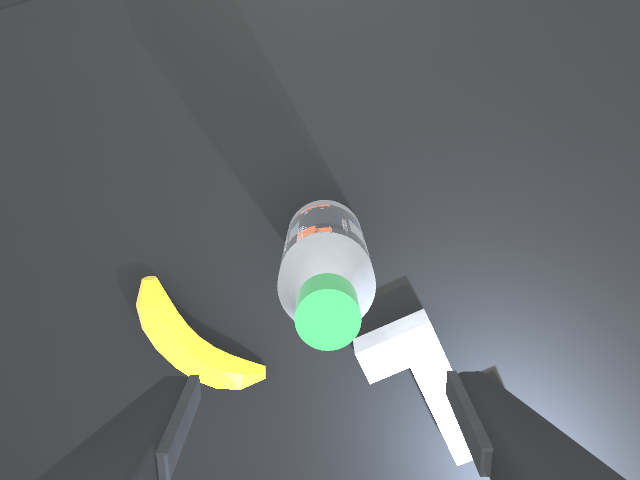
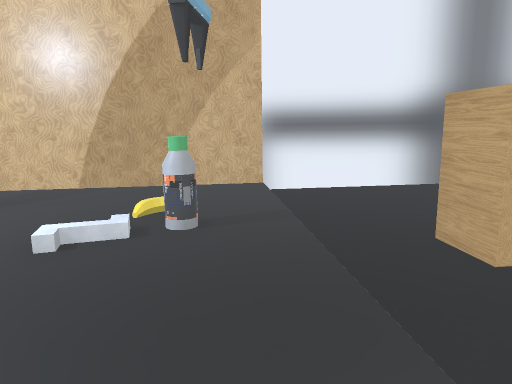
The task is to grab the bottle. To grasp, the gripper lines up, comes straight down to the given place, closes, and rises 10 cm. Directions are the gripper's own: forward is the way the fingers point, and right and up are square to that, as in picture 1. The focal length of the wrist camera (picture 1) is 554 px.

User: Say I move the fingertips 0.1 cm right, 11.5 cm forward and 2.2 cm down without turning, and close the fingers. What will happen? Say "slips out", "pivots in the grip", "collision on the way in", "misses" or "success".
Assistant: success

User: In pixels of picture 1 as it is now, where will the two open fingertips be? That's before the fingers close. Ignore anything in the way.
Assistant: [259, 295] and [389, 293]
